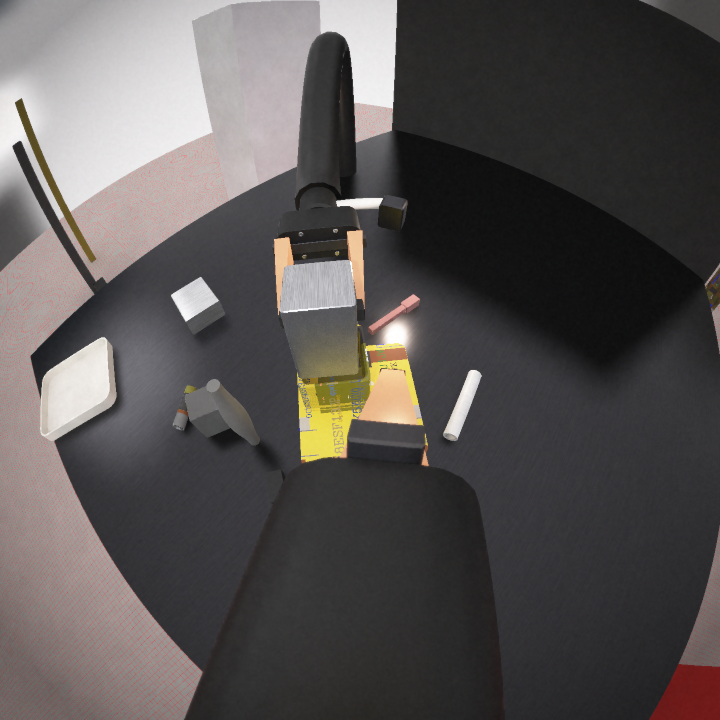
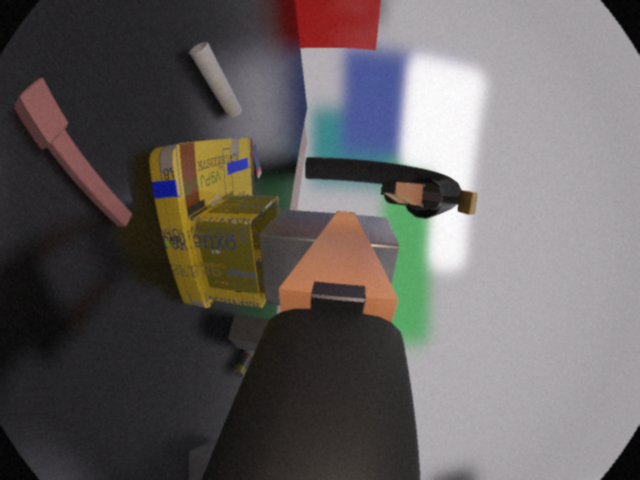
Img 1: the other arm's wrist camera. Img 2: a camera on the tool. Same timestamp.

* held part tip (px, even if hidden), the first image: (327, 352)
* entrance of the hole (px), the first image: (331, 354)
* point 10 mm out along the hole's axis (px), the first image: (330, 347)
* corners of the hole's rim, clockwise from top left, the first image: (300, 333), (358, 327), (366, 377), (301, 383)
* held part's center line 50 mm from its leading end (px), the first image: (321, 313)
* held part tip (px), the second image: (274, 252)
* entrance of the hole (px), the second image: (269, 248)
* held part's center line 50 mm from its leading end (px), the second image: (342, 259)
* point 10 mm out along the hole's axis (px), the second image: (283, 249)
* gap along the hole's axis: 3.0 mm
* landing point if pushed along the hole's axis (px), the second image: (270, 252)
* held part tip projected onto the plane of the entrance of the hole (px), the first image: (327, 354)
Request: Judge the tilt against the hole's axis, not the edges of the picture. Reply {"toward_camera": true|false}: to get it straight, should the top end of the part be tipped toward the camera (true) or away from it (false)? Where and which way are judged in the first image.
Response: {"toward_camera": true}
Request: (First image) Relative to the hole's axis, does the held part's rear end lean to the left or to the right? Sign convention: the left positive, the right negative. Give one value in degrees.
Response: 0.5
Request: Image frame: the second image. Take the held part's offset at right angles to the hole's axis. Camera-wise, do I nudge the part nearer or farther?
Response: nearer
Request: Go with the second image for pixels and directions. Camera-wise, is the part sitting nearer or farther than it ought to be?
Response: farther
